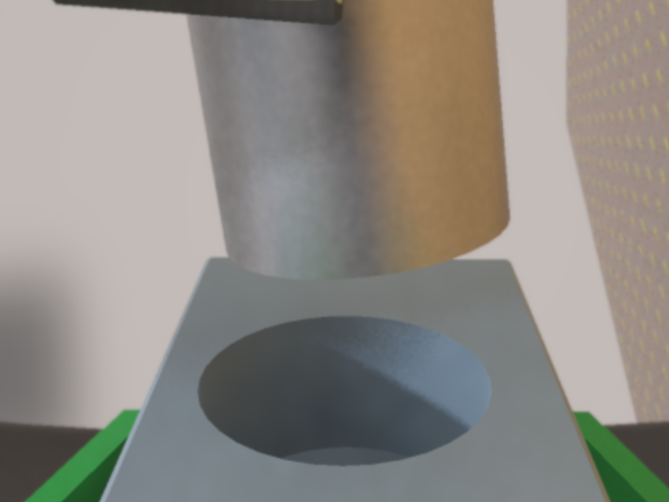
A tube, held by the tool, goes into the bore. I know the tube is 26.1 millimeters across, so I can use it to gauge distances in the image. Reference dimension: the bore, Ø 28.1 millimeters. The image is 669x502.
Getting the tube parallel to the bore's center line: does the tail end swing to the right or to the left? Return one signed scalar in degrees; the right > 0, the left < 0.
7
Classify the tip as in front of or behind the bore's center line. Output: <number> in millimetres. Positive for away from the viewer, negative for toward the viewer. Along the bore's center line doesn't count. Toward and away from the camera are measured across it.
0.7
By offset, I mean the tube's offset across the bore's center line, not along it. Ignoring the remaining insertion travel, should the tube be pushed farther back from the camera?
No.
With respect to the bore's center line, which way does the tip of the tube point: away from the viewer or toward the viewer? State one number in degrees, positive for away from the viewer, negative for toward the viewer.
-3
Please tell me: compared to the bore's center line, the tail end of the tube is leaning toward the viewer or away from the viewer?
away
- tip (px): (367, 227)
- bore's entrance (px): (345, 379)
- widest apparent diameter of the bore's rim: 293 px
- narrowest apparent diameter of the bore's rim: 149 px
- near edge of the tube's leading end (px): (368, 276)
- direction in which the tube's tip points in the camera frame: [0.11, 0.96, 0.27]
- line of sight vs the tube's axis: 73 degrees
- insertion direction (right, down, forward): [-0.02, 0.95, 0.31]
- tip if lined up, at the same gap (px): (346, 229)
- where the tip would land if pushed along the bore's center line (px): (365, 375)
